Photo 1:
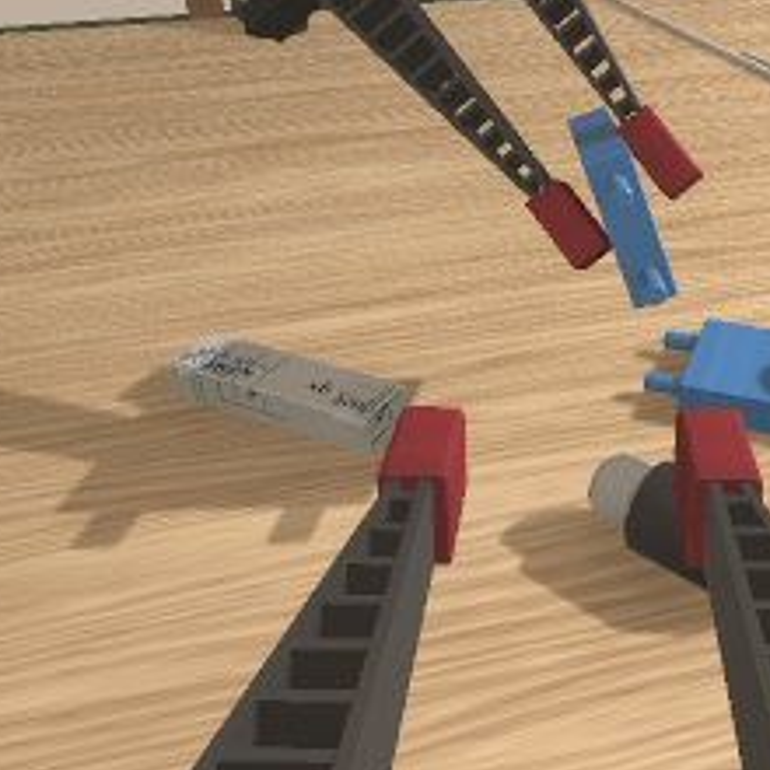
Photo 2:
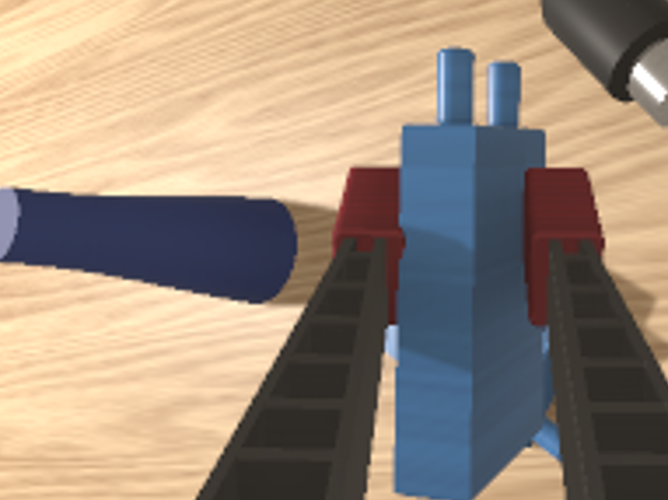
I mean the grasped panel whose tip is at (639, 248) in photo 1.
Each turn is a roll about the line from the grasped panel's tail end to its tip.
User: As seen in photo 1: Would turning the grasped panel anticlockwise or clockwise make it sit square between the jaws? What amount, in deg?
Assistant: 19 deg anticlockwise

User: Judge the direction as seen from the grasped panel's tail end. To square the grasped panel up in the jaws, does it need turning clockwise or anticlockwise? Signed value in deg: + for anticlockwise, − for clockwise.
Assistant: -19
